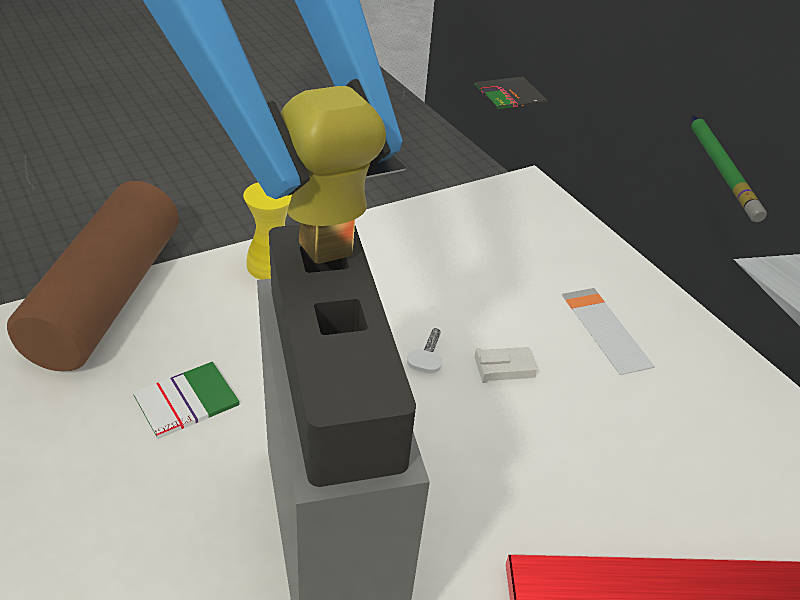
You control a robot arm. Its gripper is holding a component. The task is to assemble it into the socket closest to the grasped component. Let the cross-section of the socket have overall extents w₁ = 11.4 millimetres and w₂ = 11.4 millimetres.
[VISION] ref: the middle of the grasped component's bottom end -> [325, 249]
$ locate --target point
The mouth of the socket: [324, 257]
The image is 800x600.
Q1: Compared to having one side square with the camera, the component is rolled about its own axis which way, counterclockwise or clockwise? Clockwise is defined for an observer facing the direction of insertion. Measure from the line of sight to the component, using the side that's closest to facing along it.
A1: Counterclockwise
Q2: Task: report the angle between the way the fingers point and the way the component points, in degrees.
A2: 47
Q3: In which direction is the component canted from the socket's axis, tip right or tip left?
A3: Left
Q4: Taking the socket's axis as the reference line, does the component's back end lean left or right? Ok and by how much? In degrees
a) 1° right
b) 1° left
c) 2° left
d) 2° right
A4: d
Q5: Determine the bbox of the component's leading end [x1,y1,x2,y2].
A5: [299, 234, 352, 264]
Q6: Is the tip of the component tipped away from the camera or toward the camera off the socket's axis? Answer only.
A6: Toward
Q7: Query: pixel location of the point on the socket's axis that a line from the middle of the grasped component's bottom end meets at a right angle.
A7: [324, 252]
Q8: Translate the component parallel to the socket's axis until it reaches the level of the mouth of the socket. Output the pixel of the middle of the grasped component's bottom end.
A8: [325, 253]
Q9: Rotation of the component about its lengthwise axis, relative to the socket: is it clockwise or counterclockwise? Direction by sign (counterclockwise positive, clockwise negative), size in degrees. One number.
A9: +16
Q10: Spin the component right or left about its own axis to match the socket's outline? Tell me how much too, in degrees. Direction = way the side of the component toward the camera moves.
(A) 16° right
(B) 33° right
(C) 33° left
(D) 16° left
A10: D
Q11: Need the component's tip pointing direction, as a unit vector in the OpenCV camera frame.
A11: [-0.10, 0.78, 0.62]
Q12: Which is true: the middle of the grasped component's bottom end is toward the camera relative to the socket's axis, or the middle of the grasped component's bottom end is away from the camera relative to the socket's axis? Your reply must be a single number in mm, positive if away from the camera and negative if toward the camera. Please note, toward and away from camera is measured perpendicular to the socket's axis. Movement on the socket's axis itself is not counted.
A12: +2
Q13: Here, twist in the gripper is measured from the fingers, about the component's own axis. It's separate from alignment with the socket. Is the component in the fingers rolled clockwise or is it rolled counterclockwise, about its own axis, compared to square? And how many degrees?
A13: 11° clockwise
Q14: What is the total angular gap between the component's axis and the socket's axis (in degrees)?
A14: 3
